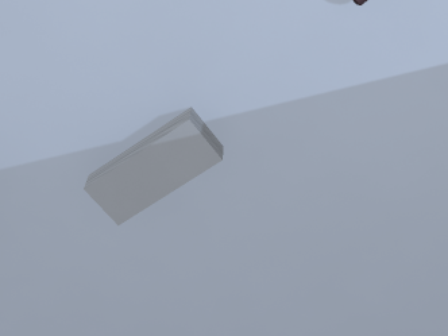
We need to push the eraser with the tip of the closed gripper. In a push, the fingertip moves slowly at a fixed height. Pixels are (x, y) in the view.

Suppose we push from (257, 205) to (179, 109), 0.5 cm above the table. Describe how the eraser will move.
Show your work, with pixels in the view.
In the view, it goes mostly up.
The center of mass is at (154, 167).
The push's line passes right of the center of mass.
Pushing up, right of the center of mass, turns it counterclockwise.
Answer: It slides, and turns counterclockwise by about 45° (seen from above).
